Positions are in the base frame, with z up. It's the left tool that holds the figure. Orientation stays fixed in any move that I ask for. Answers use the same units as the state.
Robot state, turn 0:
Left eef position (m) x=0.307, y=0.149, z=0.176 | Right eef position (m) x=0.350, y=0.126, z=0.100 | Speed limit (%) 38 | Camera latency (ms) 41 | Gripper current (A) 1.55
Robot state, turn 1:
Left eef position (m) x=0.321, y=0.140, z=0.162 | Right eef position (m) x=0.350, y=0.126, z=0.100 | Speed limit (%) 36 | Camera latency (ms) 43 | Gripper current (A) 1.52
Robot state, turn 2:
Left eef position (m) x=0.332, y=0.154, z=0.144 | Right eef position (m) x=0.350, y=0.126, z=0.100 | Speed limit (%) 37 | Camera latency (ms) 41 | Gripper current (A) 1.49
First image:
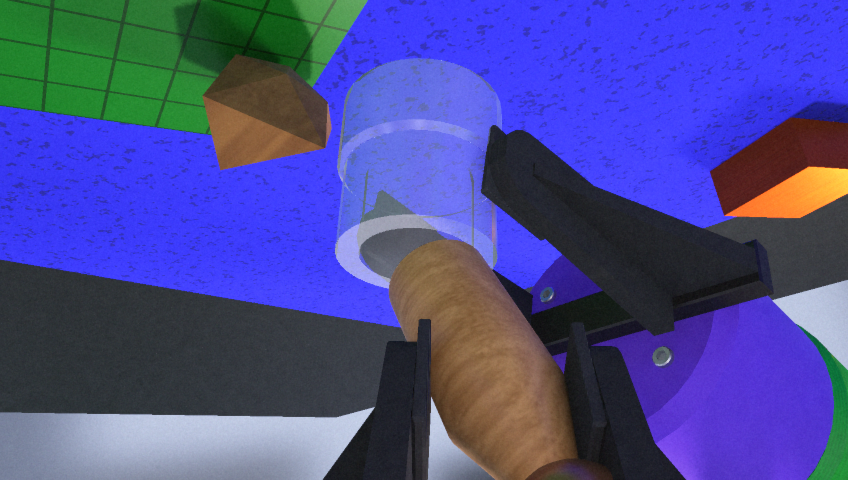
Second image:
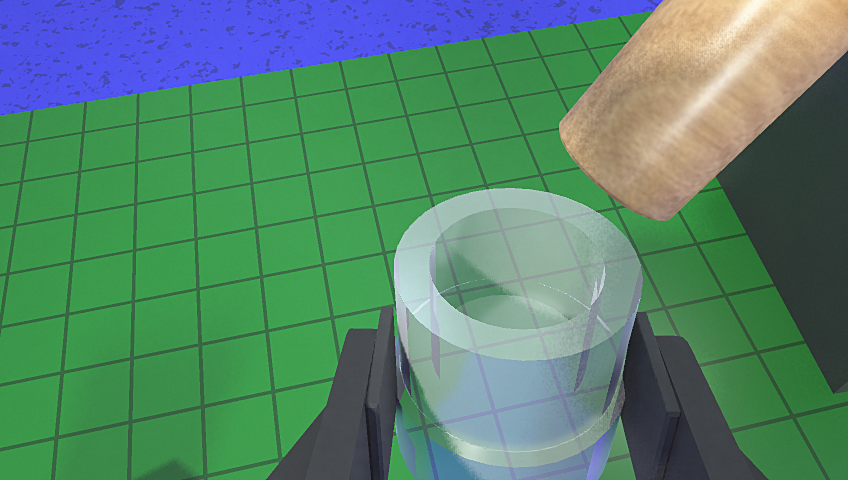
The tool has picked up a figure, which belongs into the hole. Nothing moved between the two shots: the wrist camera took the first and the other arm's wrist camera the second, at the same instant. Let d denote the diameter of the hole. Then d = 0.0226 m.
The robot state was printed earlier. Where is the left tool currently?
x=0.332, y=0.154, z=0.144
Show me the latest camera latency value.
41 ms
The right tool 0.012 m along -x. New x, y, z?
x=0.338, y=0.126, z=0.100
